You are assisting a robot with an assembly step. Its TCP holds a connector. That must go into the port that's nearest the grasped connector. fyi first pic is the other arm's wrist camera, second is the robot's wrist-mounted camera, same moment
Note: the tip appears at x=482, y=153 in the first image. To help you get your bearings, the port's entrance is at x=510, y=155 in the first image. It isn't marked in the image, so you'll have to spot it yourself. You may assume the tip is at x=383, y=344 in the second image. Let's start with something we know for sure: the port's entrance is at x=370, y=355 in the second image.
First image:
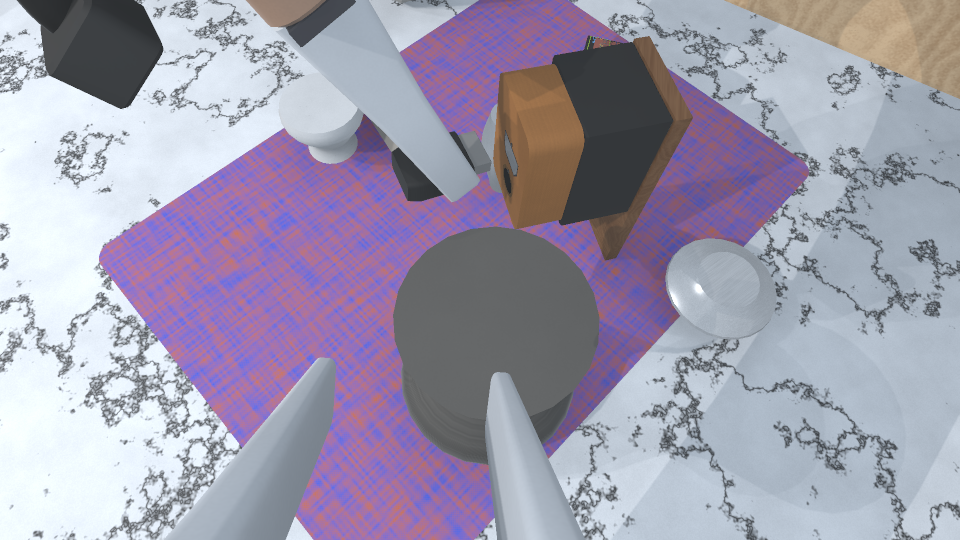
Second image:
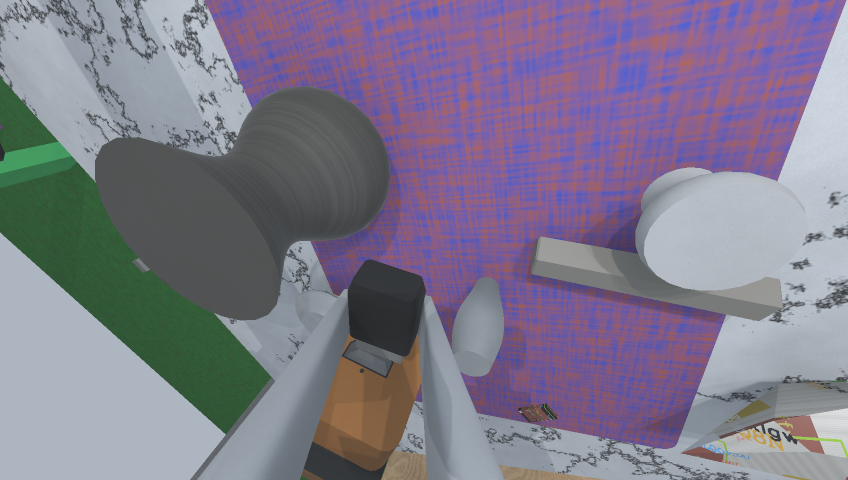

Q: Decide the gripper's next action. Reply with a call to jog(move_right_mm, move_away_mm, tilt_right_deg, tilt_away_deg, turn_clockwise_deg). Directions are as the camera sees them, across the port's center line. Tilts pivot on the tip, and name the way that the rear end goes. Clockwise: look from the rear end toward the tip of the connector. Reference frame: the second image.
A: jog(-3.9, 1.4, 9, 4, 1)
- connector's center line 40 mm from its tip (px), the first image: x=407, y=174
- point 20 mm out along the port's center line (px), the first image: x=472, y=163
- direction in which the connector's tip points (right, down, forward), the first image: [0.91, -0.31, 0.27]
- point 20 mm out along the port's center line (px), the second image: x=379, y=331
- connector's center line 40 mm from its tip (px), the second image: x=387, y=286
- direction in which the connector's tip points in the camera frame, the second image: [-0.13, 0.75, 0.65]
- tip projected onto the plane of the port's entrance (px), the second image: x=377, y=360
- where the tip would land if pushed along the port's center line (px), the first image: x=508, y=148
